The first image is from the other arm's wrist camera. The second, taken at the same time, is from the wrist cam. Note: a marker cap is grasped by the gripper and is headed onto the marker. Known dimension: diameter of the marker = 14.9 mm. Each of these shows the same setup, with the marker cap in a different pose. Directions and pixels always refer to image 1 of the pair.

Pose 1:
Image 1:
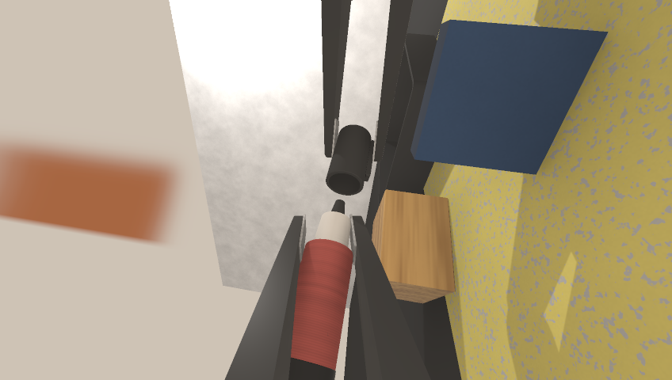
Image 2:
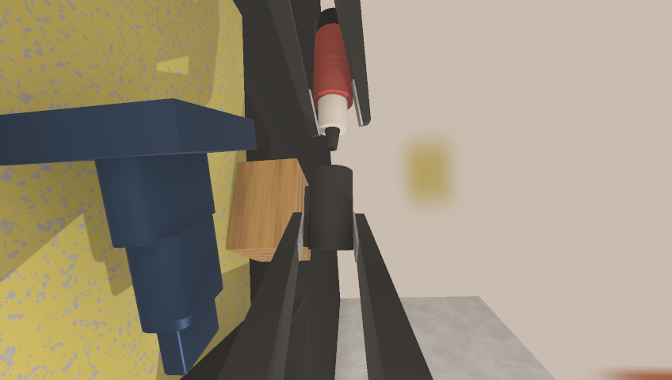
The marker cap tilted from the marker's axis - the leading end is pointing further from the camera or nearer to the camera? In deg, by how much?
0 deg

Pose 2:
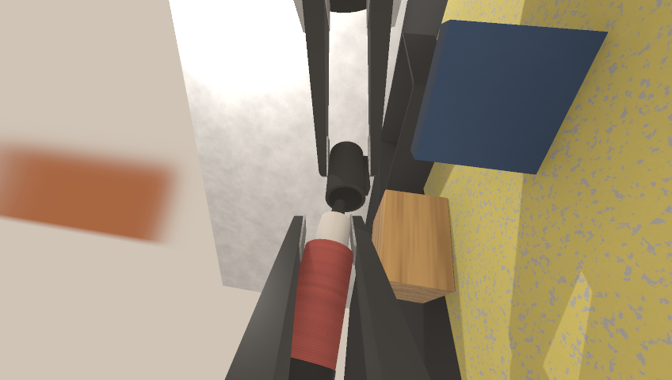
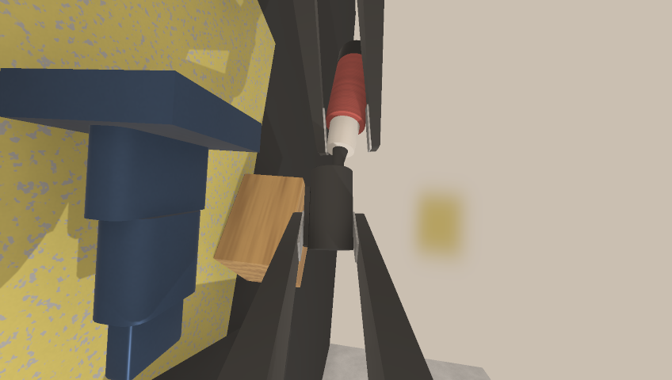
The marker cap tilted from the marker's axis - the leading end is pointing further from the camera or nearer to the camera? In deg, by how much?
nearer, 9 deg

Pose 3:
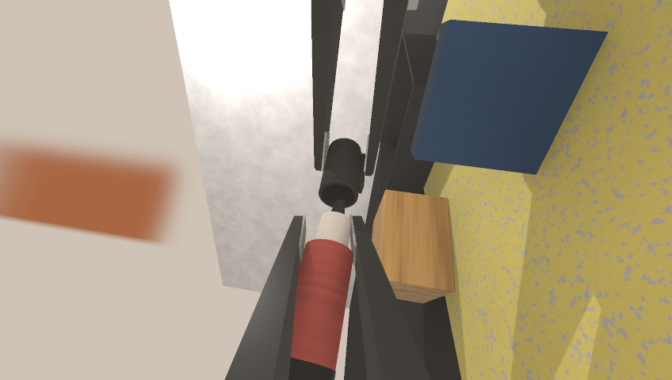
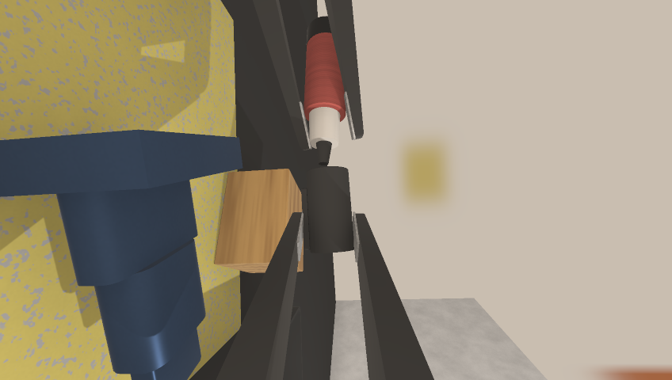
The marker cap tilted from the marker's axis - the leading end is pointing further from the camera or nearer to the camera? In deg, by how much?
nearer, 7 deg
